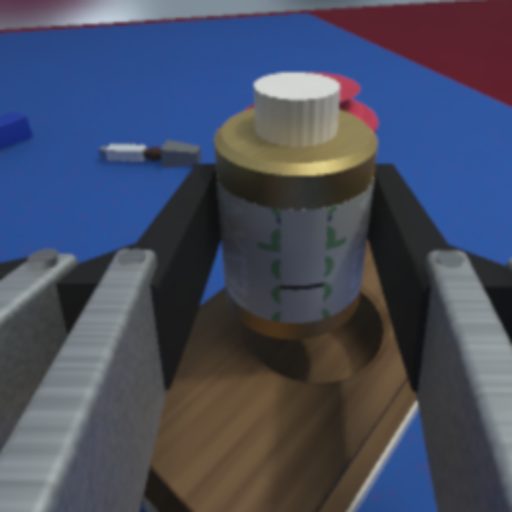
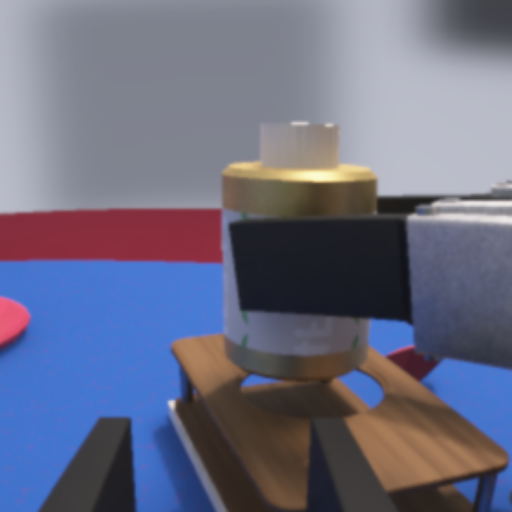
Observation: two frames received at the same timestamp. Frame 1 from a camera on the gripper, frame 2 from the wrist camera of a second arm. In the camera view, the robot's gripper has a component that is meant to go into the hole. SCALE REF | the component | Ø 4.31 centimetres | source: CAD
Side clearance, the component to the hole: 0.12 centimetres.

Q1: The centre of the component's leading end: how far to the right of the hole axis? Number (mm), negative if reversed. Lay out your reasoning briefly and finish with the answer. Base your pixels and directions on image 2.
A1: Leading end at (295, 356), hole at (312, 383)
Gap along the axis ≈ 10.9 mm
Pushed straight in, it lands at (294, 389)
Its miss has a component of 17.3 px to the left
Scale that way ≈ 3.2 px/mm
Offset = 17.3 / 3.2 = 5.4 mm
Answer: -5.4
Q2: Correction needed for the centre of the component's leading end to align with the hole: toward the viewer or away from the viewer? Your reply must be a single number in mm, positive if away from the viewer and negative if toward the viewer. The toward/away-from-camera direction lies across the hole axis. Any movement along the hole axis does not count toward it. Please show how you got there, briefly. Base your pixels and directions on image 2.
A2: Image 2: leading end at (295, 356), hole at (312, 383)
Image 1: leading end at (292, 290), hole at (314, 320)
Let g be the gap along the axis, d the offset away from image 2's camera, and s the offset to the right in image 2
s ≈ -5.4 mm
In image 2 it looks 7.8 mm out along the axis: 0.91 g + 0.41 d + 0.01 s = 7.8
In image 1 it looks -7.3 mm across the axis (right is positive): 0.86 d + 0.52 s = -7.3
Solving: g = 11.0 mm, d = -5.2 mm
Answer: +5.2
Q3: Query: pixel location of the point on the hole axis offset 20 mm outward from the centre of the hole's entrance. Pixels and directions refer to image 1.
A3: (315, 274)
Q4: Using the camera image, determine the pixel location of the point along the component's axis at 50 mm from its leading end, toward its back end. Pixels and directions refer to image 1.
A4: (295, 152)
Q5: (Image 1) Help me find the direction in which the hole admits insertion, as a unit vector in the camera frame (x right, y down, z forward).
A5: [0.00, 0.87, 0.49]
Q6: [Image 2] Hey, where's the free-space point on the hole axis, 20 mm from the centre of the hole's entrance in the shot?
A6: (314, 323)
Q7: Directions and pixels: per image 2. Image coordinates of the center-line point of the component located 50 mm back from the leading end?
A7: (299, 190)
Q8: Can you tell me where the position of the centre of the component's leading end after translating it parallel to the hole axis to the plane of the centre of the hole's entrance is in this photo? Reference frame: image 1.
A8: (293, 315)
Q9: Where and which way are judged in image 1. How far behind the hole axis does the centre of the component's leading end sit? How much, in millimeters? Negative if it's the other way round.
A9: +2.2
